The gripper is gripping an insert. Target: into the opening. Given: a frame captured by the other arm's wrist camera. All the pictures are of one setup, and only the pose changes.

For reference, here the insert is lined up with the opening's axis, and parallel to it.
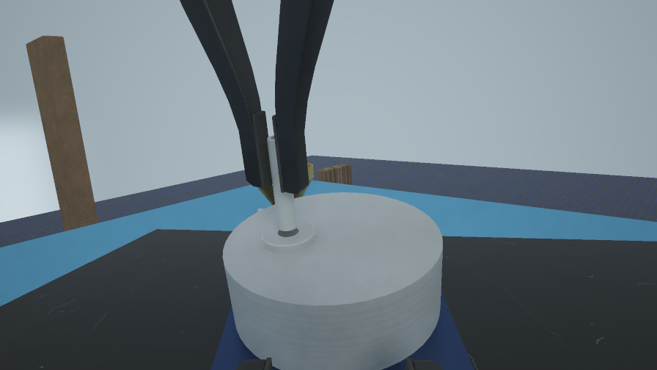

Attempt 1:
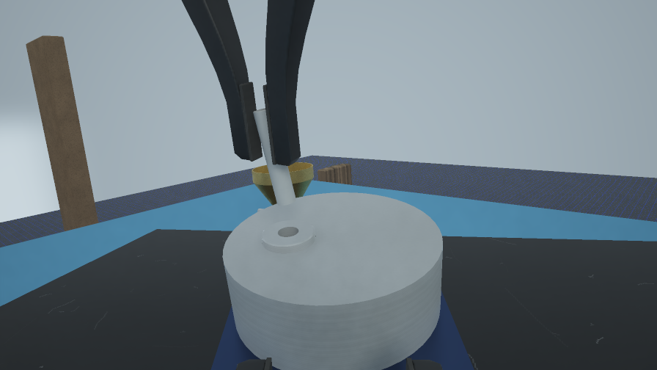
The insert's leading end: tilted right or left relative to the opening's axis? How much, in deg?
right, 7 degrees
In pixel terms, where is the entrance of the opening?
(288, 231)

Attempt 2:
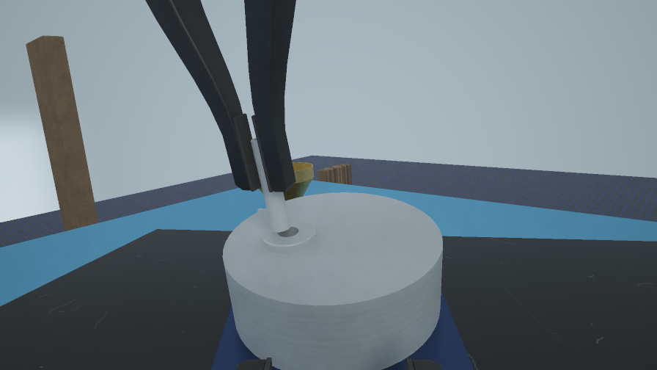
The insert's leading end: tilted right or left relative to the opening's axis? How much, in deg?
right, 6 degrees
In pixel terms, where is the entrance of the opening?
(288, 231)

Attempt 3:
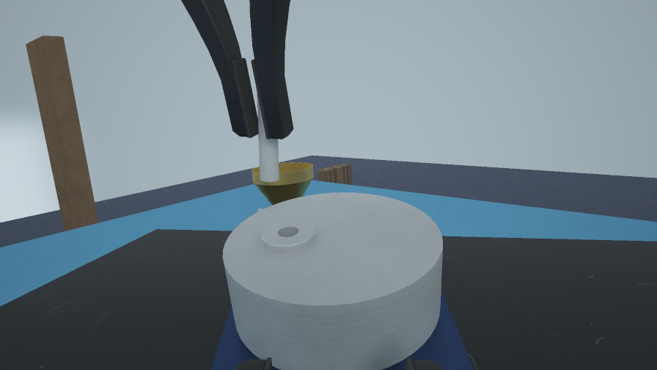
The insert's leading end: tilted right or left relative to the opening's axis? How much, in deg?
left, 6 degrees
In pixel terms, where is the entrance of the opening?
(288, 231)

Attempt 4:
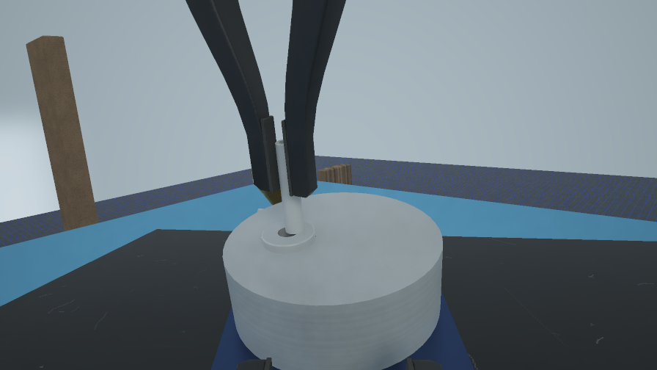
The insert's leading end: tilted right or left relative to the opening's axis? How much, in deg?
0 degrees
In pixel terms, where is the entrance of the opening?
(288, 231)

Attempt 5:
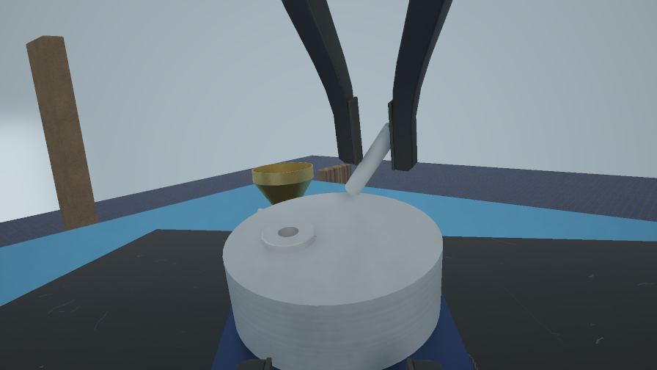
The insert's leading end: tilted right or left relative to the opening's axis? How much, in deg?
left, 28 degrees
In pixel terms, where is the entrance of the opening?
(288, 231)

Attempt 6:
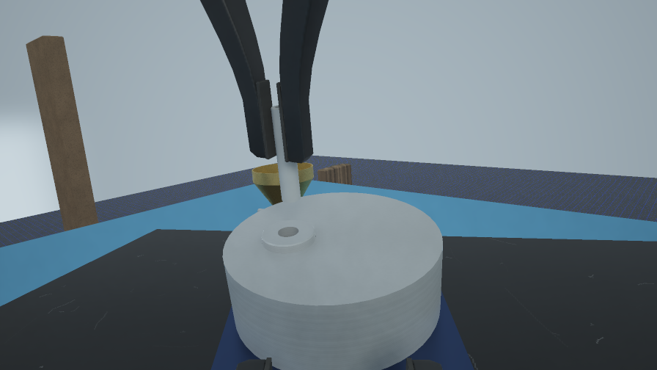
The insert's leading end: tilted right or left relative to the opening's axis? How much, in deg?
0 degrees
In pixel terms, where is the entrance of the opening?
(288, 231)

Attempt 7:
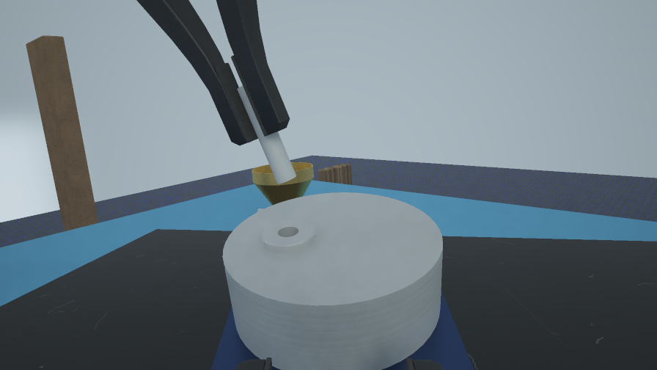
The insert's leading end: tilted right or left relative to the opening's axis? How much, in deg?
right, 16 degrees
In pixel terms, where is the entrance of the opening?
(288, 231)
